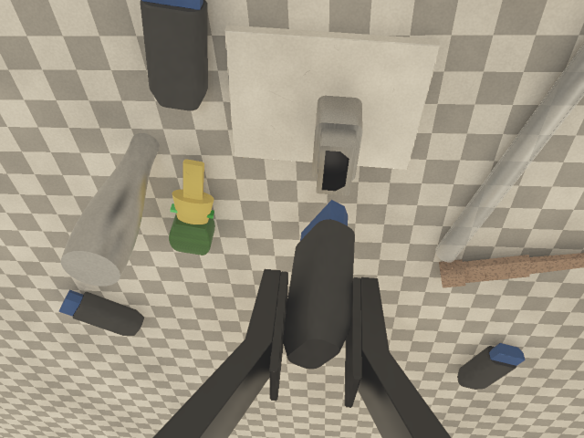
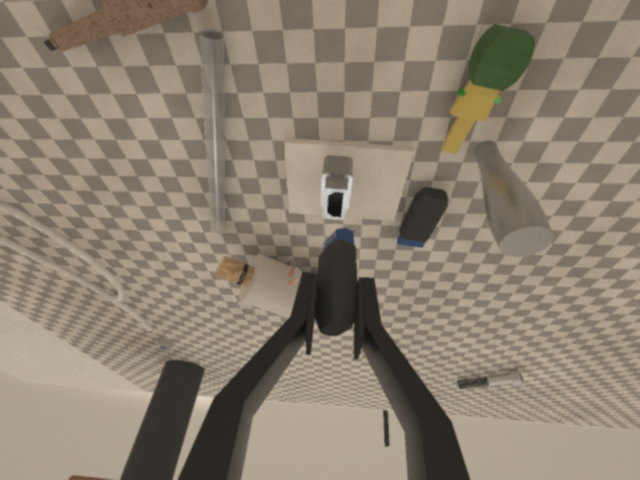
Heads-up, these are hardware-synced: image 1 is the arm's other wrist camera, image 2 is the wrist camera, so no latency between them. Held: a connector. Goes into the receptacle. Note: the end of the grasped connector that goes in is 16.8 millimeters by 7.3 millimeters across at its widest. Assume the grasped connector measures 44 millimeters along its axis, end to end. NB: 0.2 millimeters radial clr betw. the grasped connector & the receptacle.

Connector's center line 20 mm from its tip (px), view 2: (336, 275)
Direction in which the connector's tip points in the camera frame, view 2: [0.05, -0.78, 0.62]
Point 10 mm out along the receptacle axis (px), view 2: (333, 219)

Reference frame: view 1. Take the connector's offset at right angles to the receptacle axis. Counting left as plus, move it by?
-2.1 mm

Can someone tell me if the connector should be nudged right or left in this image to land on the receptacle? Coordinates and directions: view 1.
It should be nudged right.
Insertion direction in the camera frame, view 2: [0.08, -0.76, 0.65]
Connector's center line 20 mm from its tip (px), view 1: (321, 274)
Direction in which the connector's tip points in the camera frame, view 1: [0.12, -0.71, 0.69]

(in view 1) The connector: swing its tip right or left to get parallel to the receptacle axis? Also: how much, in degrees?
2.1° left

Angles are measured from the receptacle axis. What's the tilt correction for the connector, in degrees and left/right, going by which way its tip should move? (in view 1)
2.1° left
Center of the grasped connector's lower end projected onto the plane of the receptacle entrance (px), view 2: (339, 205)

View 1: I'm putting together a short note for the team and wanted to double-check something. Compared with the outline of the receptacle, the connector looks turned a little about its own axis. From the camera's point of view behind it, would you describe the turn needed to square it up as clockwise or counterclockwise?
Counterclockwise
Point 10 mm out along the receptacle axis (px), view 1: (334, 193)

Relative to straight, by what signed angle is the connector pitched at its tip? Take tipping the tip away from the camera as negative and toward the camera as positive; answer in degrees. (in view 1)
-2.0°

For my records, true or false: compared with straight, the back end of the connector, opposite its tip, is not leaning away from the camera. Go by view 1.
True
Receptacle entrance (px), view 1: (335, 171)
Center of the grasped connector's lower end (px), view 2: (337, 238)
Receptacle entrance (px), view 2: (334, 204)
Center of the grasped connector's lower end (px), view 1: (326, 221)
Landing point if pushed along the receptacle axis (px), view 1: (328, 171)
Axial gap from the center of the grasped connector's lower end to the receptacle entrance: 21.9 mm

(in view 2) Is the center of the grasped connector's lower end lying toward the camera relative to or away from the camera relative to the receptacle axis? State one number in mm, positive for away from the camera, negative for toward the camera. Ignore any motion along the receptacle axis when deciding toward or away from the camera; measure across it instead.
0.1
